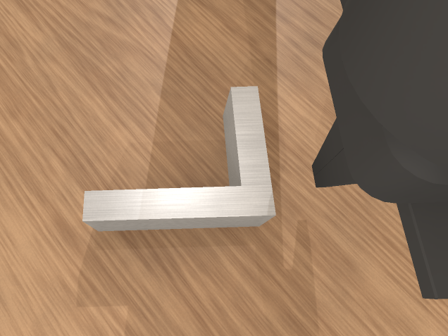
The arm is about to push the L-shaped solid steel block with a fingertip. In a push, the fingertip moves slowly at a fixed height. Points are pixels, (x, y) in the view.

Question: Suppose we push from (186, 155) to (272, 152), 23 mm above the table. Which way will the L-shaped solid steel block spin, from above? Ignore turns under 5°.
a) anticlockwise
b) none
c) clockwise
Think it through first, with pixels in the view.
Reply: In the view, it goes mostly right.
The center of mass is at (204, 184).
The push's line passes above the center of mass.
Pushing right, above the center of mass, turns it clockwise.
Answer: c
